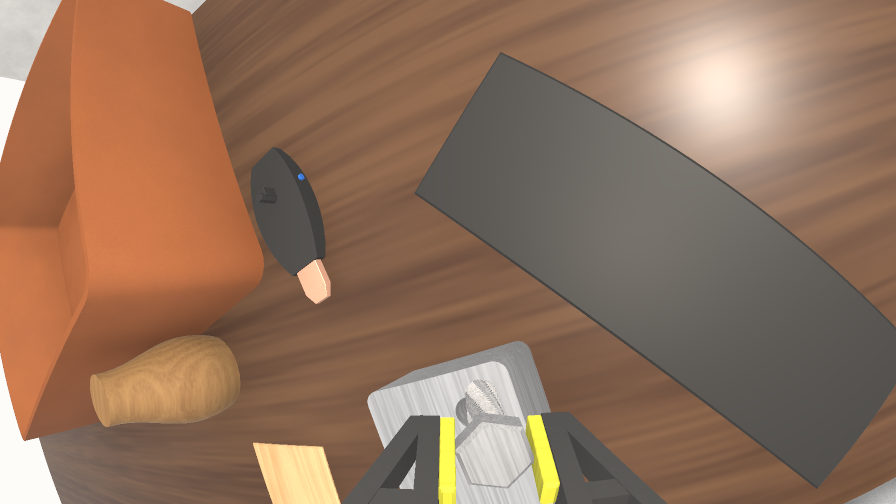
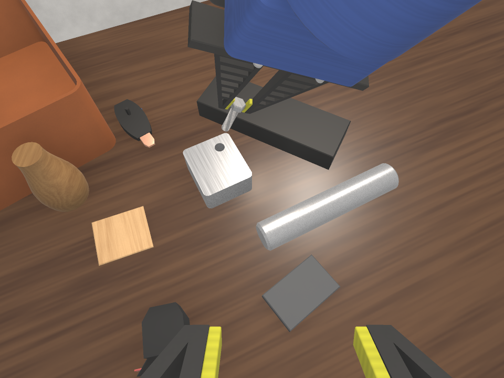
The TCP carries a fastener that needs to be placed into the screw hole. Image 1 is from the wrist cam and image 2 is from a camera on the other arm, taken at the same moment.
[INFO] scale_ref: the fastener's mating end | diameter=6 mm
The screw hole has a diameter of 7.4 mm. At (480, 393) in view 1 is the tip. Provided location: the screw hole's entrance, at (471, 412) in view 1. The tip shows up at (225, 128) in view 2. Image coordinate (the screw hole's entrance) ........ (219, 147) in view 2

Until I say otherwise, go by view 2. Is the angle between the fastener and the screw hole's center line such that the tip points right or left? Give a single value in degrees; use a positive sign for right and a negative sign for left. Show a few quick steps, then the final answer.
Tip at (225, 128)
20 mm back along its center line: (234, 110)
If it were straight, that would be at (223, 110)
The difference has a component of 11.7 px right
At about 1.49 px/mm, that's 11.7 / 1.49 = 7.9 mm
Its rear end leans asin(7.9 / 20) = 23° that way, so its tip points left
Answer: -23

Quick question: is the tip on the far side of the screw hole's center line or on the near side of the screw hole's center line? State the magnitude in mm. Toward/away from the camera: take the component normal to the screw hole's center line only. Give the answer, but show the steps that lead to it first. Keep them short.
View 2: tip at (225, 128), screw hole at (219, 147)
View 1: tip at (480, 393), screw hole at (471, 412)
Let g be the gap along the axis, d the offset away from view 2's camera, and s the offset to the right in view 2
s ≈ 5.8 mm
In view 2 it looks 12.8 mm out along the axis: 0.57 g + 0.82 d - 0.02 s = 12.8
In view 1 it looks -3.8 mm out along the axis: 0.49 g - 0.65 d - 0.58 s = -3.8
Solving: g = 10.4 mm, d = 8.5 mm
Answer: 8.5 mm to the far side

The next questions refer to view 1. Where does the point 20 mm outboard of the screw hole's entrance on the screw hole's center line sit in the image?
(432, 449)

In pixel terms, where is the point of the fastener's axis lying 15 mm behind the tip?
(487, 422)

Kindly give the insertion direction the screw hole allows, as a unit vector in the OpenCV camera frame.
[0.39, -0.01, 0.92]

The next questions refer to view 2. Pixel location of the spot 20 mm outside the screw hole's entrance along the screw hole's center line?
(217, 130)

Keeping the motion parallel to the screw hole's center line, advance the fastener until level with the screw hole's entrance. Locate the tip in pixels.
(226, 136)

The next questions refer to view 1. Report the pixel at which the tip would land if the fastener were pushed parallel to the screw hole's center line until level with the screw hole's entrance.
(496, 378)
